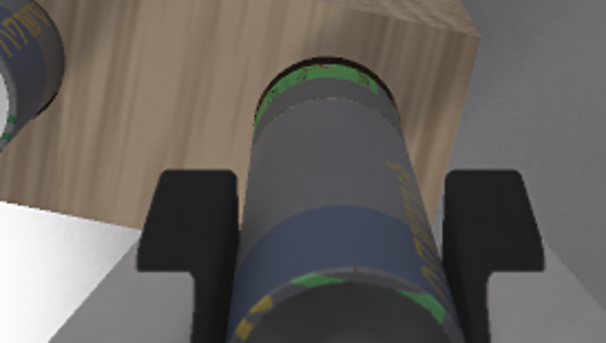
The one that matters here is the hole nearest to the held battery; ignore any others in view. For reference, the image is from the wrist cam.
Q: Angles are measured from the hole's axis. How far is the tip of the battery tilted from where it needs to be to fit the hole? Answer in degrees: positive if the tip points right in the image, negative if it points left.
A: -2°
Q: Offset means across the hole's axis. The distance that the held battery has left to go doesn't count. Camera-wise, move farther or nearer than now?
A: Farther
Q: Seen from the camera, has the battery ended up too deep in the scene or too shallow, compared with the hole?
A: Too shallow
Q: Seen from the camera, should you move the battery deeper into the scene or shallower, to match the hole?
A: Deeper
